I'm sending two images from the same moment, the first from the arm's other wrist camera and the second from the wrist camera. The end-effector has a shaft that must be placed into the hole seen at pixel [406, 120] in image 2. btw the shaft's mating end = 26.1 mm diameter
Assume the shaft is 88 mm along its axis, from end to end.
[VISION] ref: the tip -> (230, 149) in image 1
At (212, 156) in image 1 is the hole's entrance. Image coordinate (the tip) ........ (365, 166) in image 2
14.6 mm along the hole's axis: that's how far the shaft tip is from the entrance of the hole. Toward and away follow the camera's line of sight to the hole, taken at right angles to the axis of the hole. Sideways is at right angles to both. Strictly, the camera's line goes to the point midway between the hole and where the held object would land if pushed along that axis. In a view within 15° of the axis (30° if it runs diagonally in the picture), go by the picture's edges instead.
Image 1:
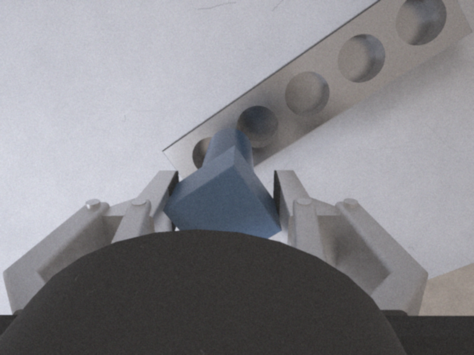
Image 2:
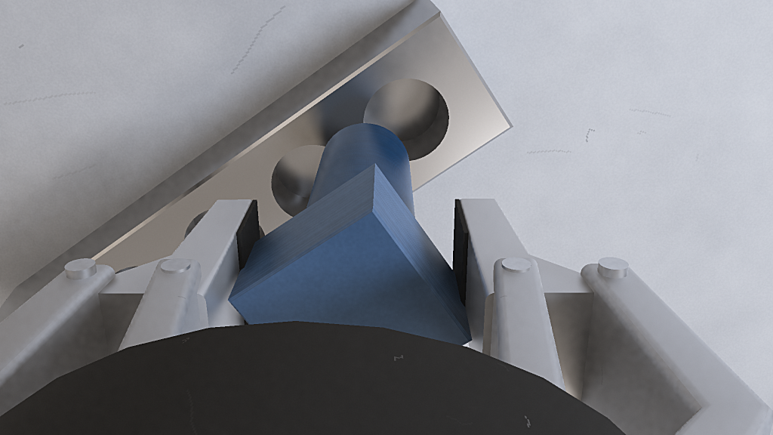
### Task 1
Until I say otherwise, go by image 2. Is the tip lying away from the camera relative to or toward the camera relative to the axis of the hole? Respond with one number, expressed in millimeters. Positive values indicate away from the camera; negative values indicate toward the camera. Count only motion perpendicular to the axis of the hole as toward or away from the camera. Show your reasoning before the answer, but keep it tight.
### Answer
Image 2: tip at (365, 166), hole at (406, 120)
Image 1: tip at (230, 149), hole at (212, 156)
Let g be the gap along the axis, d the offset away from image 2's camera, and s the offset to the right in image 2
s ≈ -15.4 mm
In image 2 it looks 8.1 mm out along the axis: 0.32 g + 0.94 d + 0.1 s = 8.1
In image 1 it looks -9.9 mm out along the axis: 0.3 g - 0.64 d + 0.7 s = -9.9
Solving: g = 14.4 mm, d = 5.4 mm
So: 5.4
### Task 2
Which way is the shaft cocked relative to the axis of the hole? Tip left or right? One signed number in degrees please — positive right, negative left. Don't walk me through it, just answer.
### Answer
4
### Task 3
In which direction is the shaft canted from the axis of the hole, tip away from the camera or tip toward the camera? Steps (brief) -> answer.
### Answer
Tip at (365, 166)
50 mm back along its center line: (359, 234)
If it were straight, that would be at (378, 246)
The difference has a component of 16.0 px toward the camera
At about 3.9 px/mm, that's 16.0 / 3.9 = 4.1 mm
Its tail end leans asin(4.1 / 50) = 5° that way, so its tip points away from the camera
So: Away
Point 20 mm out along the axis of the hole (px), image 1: (206, 165)
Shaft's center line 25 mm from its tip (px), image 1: (228, 163)
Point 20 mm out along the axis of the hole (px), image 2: (414, 142)
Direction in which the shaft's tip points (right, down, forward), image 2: [0.01, -0.37, 0.93]
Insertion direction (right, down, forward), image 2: [-0.08, -0.43, 0.90]
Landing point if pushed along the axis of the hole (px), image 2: (362, 149)
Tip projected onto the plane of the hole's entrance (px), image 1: (232, 144)
